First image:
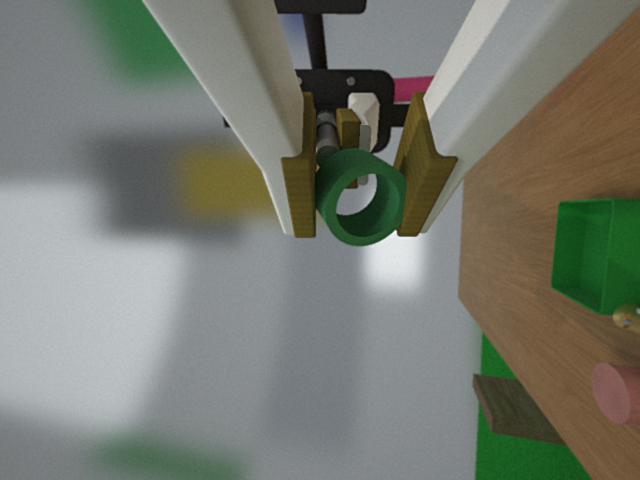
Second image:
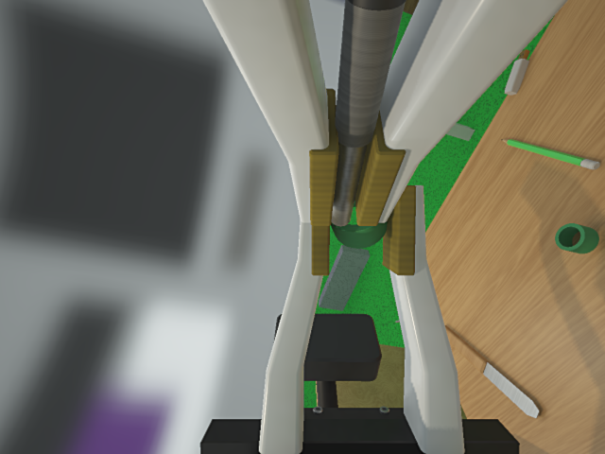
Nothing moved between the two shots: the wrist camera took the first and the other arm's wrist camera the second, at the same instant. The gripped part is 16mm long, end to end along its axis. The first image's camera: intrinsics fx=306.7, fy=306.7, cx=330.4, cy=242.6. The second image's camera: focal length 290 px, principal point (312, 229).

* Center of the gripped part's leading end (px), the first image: (349, 188)
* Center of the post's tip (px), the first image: (328, 158)
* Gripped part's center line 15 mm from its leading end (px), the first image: (366, 205)
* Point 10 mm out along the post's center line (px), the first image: (328, 166)
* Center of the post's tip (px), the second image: (340, 217)
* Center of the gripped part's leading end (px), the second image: (355, 204)
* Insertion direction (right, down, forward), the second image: [0.00, -0.48, -0.88]
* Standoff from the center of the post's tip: 4 mm
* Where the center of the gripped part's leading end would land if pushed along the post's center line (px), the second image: (356, 198)
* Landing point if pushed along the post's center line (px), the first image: (348, 183)
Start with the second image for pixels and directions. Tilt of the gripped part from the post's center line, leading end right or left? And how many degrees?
Left, 14 deg
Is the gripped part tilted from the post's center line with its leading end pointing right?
No
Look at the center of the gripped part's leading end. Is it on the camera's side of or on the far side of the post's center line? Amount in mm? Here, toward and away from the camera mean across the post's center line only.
Far side, 10 mm
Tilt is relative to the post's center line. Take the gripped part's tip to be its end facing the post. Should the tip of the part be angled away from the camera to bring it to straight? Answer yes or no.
yes
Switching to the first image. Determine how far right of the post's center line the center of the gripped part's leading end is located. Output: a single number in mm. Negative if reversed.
5
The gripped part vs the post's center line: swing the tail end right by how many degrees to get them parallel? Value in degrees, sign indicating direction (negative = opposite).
-14
